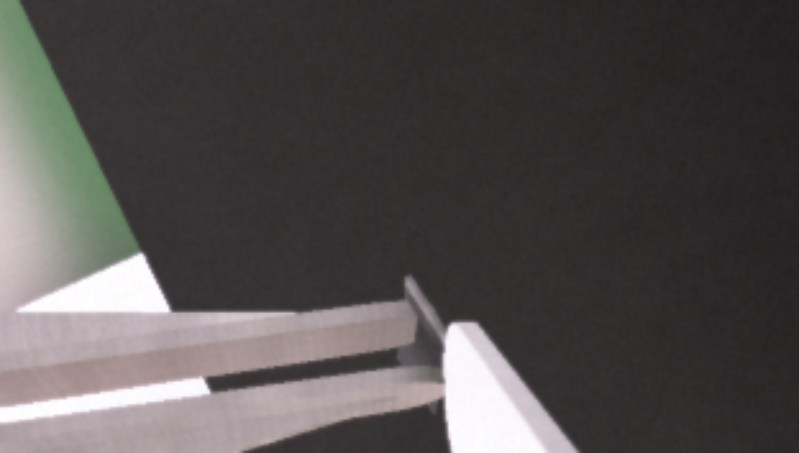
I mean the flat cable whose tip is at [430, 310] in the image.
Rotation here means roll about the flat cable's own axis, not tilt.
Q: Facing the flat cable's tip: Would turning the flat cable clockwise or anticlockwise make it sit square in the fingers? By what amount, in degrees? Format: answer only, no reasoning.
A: clockwise, 22°
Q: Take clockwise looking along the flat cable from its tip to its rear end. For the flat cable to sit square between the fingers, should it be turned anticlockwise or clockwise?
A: clockwise
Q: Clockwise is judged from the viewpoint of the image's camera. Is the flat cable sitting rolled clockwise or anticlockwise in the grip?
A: anticlockwise
